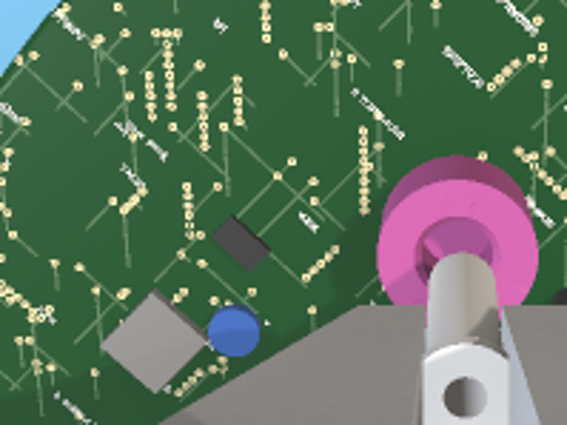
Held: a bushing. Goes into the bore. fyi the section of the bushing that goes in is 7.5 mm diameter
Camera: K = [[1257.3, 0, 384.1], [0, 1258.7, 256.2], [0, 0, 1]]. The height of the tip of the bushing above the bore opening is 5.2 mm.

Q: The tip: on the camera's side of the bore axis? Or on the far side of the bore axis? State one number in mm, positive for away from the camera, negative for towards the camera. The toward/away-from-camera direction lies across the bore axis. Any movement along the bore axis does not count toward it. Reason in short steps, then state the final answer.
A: Tip at (462, 284), bore at (457, 257)
Gap along the axis ≈ 5.2 mm
Pushed straight in, it lands at (461, 269)
Its miss has a component of 11.9 px away from the camera
Scale that way ≈ 8.05 px/mm
Offset = 11.9 / 8.05 = 1.5 mm
So: +1.5
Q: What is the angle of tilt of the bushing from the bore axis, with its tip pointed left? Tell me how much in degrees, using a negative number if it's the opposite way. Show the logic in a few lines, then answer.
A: Tip at (462, 284)
30 mm back along its center line: (465, 384)
If it were straight, that would be at (466, 396)
The difference has a component of 0.6 px left
At about 10.99 px/mm, that's 0.6 / 10.99 = 0.1 mm
Its tail end leans asin(0.1 / 30) = 0° that way
So: 0
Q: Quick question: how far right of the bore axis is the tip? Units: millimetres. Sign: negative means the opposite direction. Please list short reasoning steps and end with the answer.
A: Tip at (462, 284), bore at (457, 257)
Gap along the axis ≈ 5.2 mm
Pushed straight in, it lands at (461, 269)
Its miss has a component of 3.9 px right
Scale that way ≈ 8.52 px/mm
Offset = 3.9 / 8.52 = 0.5 mm
So: +0.5
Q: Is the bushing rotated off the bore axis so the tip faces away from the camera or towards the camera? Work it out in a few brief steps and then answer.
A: Tip at (462, 284)
30 mm back along its center line: (465, 384)
If it were straight, that would be at (466, 396)
The difference has a component of 11.2 px towards the camera
At about 10.04 px/mm, that's 11.2 / 10.04 = 1.1 mm
Its tail end leans asin(1.1 / 30) = 2° that way, so its tip points away from the camera
So: Away
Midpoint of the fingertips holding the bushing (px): (463, 322)
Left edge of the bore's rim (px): (421, 258)
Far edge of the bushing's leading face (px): (463, 315)
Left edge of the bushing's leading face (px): (429, 285)
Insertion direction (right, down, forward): [0.05, -0.32, 0.95]
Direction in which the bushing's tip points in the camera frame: [0.05, -0.28, 0.96]
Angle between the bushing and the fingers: 1°
